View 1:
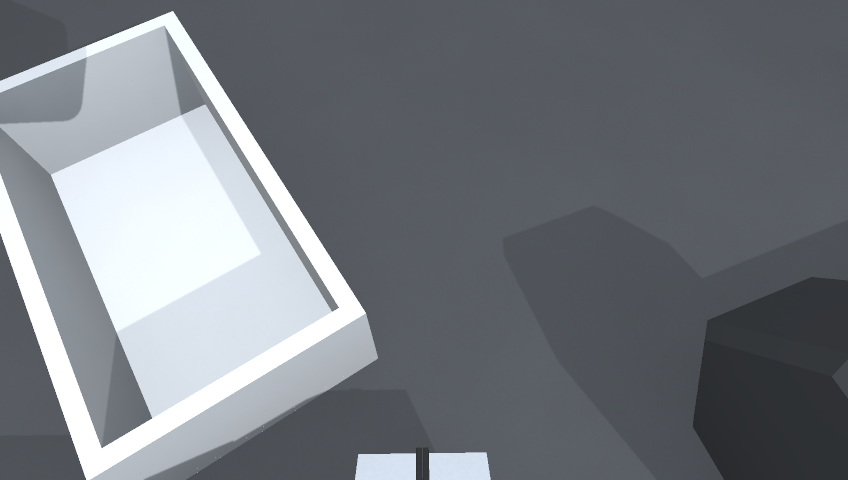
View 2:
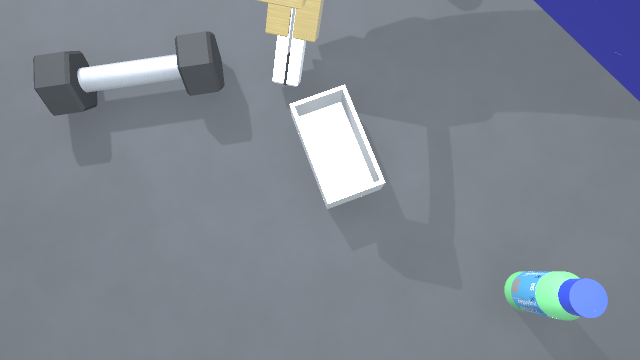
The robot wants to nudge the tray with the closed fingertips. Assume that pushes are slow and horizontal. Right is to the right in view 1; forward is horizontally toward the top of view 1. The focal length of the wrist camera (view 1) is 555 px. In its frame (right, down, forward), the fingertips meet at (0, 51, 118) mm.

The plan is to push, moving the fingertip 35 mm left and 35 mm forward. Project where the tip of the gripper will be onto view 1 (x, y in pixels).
(276, 319)

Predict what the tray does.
It slides along with almost no turn.
